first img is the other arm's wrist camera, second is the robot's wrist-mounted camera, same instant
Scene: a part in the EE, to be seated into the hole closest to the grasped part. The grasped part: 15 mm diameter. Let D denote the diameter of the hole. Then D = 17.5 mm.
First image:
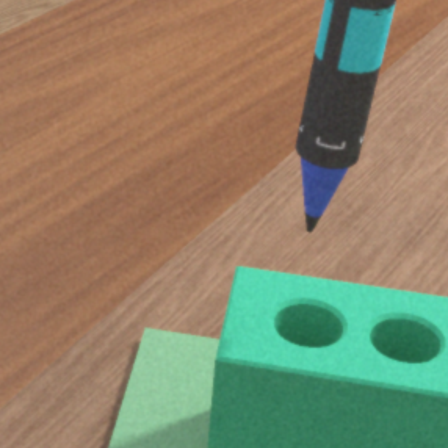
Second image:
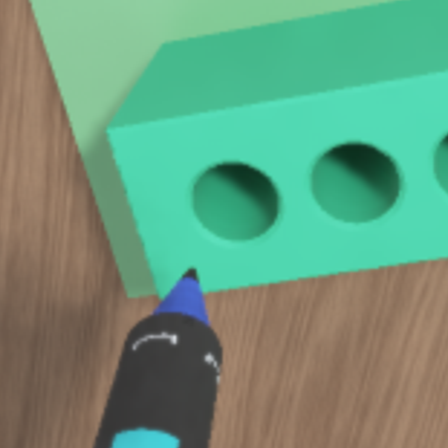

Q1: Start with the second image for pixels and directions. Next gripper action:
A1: Tilt the part's rear end 4° to the left, pivoting on its leading end. Shift the part 3 mm to the right. Then slide it straight in.
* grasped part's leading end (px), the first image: x=309, y=230
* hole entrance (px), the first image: x=308, y=322
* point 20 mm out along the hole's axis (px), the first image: x=317, y=257
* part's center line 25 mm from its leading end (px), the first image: x=328, y=144
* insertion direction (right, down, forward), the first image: [-0.03, 0.87, 0.50]
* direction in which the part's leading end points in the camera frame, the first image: [-0.10, 0.85, 0.52]
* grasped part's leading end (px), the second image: x=192, y=270
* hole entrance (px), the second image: x=234, y=205
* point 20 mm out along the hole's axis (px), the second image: x=216, y=260
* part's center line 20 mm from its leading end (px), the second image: x=176, y=341
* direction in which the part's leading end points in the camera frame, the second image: [0.00, -0.36, 0.93]
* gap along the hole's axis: 26 mm
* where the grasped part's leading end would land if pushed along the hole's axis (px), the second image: x=218, y=197
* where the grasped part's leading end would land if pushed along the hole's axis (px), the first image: x=298, y=315
